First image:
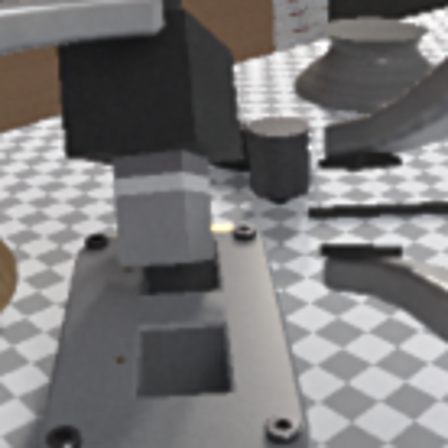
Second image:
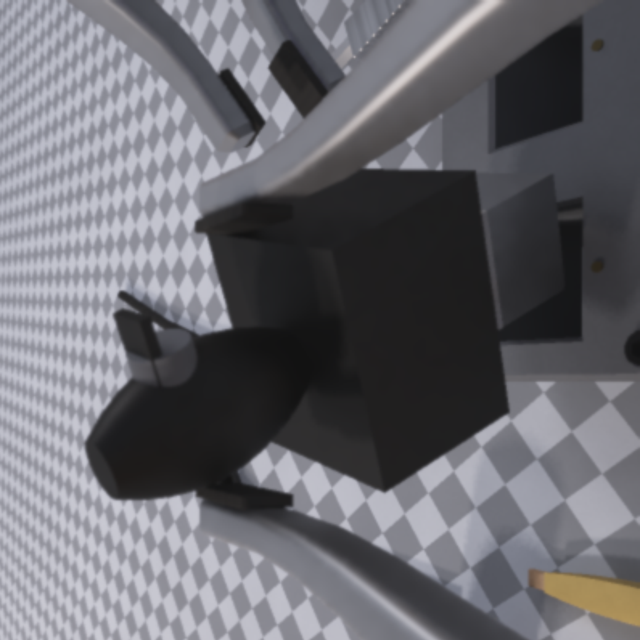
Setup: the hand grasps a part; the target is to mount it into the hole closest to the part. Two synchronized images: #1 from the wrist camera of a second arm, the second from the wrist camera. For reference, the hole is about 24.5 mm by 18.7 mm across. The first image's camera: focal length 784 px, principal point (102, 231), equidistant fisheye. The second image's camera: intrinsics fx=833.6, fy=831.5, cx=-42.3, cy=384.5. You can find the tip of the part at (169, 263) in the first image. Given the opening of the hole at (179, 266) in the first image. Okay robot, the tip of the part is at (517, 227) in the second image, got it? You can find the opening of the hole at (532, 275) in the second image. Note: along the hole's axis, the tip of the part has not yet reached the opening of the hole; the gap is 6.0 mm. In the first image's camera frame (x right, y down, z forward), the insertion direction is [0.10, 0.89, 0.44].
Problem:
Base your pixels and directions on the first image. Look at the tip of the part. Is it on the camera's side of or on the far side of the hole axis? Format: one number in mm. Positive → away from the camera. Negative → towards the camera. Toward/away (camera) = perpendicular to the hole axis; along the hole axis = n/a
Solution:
-9
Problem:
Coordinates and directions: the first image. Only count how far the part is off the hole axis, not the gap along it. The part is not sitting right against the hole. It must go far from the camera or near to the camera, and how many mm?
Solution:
Far from the camera, by 9 mm.
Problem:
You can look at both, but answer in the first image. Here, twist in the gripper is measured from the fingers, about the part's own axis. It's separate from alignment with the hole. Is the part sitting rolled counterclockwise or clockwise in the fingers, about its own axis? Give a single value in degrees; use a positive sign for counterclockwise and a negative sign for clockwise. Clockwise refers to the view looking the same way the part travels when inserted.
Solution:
-16
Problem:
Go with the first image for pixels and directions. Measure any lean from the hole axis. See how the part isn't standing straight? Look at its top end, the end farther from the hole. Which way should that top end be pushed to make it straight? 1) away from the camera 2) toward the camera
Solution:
2
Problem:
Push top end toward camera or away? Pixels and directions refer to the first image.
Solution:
toward
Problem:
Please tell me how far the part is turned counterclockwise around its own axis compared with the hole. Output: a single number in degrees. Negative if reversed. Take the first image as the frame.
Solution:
-16
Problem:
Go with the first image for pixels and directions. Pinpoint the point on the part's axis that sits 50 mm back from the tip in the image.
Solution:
(153, 57)
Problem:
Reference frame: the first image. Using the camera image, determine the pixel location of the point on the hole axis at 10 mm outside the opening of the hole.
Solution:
(177, 231)
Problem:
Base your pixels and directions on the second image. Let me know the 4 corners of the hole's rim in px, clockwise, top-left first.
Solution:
(491, 221), (578, 202), (578, 337), (491, 341)
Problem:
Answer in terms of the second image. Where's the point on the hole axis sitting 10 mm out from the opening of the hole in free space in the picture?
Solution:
(489, 274)
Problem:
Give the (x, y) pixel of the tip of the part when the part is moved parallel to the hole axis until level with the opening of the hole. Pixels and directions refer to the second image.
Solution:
(543, 228)
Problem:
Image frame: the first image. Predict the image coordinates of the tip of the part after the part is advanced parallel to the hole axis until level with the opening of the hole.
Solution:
(171, 284)
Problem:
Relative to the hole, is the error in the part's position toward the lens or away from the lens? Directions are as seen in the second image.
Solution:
Toward the lens
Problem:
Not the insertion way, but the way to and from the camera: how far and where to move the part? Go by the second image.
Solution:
1 mm farther from the camera
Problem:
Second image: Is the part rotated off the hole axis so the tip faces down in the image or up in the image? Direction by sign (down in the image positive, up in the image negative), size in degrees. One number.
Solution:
-27
